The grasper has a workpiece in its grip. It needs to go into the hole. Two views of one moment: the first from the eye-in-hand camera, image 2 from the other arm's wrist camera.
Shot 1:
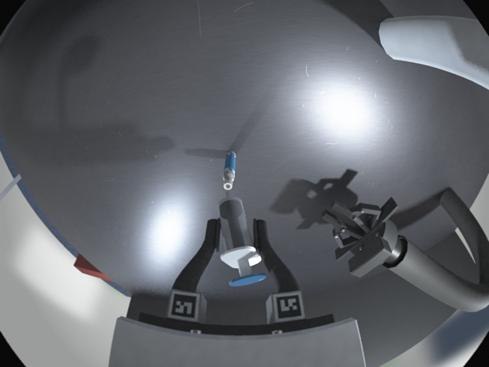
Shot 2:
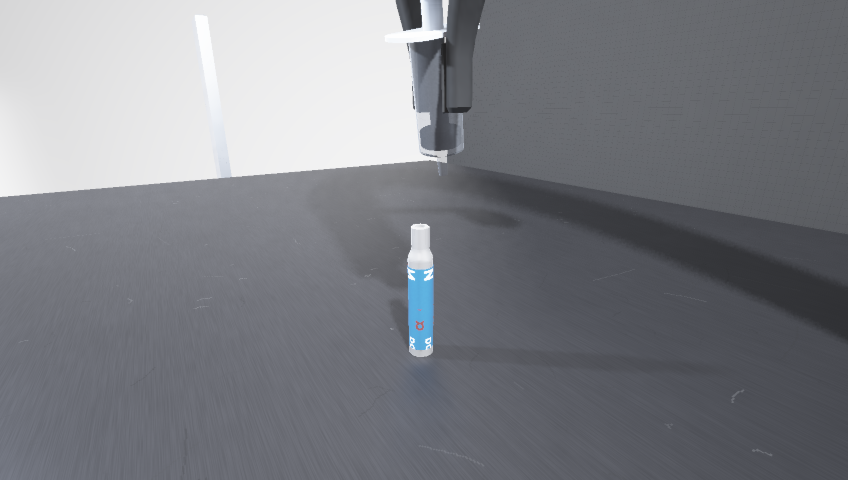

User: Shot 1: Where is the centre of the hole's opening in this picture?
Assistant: [227, 186]
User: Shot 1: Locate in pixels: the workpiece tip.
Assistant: [227, 192]
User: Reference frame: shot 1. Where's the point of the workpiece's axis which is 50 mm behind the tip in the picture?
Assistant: [239, 248]
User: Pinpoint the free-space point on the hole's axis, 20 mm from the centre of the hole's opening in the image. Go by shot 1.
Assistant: [226, 200]
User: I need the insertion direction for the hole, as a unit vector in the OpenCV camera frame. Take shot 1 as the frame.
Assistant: [-0.02, -0.59, 0.81]
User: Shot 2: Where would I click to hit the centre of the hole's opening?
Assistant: [420, 226]
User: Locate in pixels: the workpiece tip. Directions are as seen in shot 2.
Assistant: [443, 174]
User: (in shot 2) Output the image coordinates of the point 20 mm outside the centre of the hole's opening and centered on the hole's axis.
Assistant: [419, 182]
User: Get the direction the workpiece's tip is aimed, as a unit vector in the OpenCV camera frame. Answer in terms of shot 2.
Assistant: [0.09, 0.83, 0.55]
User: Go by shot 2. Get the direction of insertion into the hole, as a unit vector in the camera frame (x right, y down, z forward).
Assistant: [0.00, 0.95, 0.31]
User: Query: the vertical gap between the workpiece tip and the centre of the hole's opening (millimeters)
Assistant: 23 mm
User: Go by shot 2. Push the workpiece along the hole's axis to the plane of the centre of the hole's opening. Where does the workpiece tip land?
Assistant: [442, 223]
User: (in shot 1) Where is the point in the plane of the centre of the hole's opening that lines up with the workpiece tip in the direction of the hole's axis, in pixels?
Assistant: [228, 177]
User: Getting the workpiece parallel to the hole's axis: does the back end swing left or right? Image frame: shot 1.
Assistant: Left
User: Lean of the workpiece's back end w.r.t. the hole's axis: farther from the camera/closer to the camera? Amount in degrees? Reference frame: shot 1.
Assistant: Farther, 9°
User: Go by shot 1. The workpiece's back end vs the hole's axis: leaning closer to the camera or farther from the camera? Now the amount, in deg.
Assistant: Farther, 9°
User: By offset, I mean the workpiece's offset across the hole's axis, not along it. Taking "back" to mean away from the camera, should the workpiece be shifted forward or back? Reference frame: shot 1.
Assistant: back
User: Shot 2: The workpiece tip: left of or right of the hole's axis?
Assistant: Right
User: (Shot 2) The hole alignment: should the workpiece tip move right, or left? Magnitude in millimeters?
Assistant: Left, 10 mm
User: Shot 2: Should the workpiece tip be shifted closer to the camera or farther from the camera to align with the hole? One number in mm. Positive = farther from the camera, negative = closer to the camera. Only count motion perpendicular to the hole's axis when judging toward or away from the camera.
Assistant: -4
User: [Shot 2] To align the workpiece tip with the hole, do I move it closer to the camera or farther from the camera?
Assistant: Closer
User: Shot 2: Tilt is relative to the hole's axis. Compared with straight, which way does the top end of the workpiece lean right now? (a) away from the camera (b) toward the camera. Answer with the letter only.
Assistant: b
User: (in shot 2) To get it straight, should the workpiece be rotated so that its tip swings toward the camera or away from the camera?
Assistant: Toward the camera
